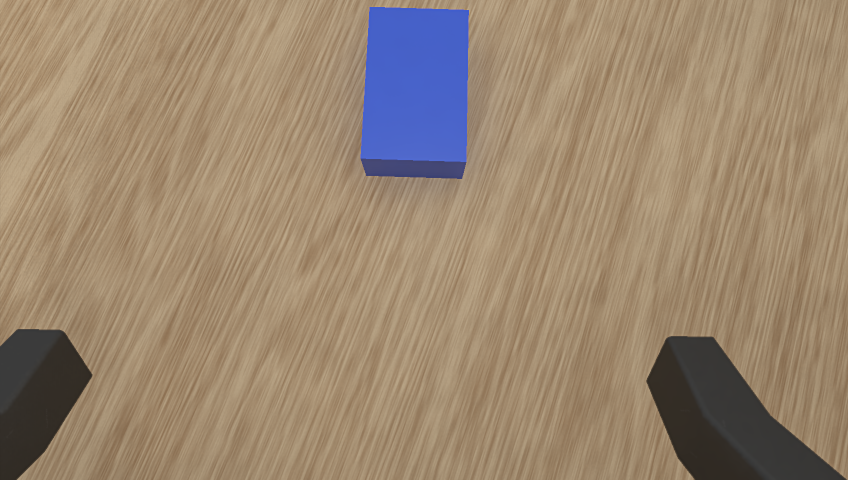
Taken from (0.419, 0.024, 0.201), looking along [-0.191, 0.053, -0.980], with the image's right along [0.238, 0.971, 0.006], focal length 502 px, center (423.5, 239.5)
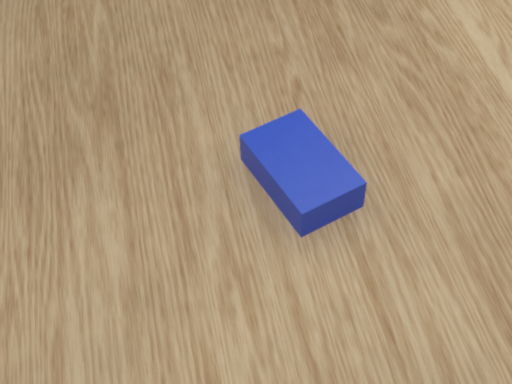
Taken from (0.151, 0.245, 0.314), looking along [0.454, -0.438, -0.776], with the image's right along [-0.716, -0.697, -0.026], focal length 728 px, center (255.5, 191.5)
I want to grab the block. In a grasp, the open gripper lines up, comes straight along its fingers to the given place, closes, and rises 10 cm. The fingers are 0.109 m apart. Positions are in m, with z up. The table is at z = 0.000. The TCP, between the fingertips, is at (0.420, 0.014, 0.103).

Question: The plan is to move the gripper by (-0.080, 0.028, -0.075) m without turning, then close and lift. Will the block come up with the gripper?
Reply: No

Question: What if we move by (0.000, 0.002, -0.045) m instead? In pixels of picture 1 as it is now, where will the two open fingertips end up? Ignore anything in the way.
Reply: (192, 348) and (587, 353)

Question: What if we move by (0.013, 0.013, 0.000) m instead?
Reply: (155, 409) and (742, 415)

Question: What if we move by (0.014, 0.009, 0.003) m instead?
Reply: (128, 422) and (738, 428)

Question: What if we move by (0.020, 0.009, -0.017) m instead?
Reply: (186, 434) and (689, 439)

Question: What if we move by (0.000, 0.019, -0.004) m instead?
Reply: (188, 330) and (737, 336)

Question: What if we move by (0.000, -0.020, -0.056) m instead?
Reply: (135, 366) and (504, 370)
